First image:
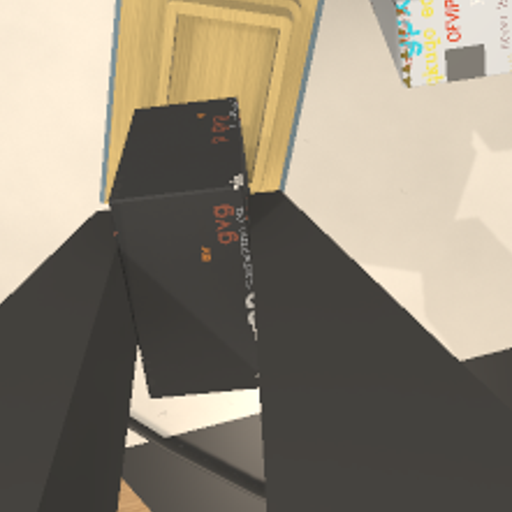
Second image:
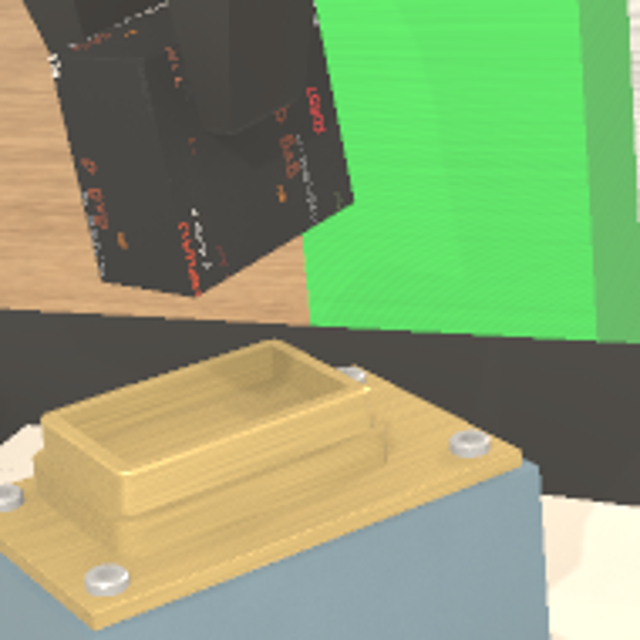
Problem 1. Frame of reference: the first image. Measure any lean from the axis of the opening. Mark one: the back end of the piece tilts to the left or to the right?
right

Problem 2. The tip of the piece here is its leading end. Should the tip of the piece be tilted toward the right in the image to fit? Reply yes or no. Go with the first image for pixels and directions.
yes

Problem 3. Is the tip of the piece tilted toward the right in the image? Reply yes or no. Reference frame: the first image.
no

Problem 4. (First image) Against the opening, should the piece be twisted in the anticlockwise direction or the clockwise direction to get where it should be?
clockwise

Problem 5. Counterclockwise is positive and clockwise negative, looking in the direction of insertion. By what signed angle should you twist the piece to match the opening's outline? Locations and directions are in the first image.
-16°

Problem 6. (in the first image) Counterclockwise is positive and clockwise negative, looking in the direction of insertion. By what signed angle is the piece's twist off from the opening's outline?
+16°

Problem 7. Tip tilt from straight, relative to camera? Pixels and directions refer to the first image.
5° away from the camera.

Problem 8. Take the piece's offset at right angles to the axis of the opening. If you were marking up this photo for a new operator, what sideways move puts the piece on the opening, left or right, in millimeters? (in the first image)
Right, 0.9 mm

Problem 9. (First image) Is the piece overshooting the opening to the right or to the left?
left

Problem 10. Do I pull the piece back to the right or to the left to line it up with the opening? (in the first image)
right

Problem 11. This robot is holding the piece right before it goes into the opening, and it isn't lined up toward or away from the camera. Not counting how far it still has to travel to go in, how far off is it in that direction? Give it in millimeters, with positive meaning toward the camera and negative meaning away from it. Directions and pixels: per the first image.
-7.0 mm

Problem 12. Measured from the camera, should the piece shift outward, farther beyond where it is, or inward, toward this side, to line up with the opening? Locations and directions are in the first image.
Inward

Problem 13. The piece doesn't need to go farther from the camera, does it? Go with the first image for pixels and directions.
No, it doesn't.
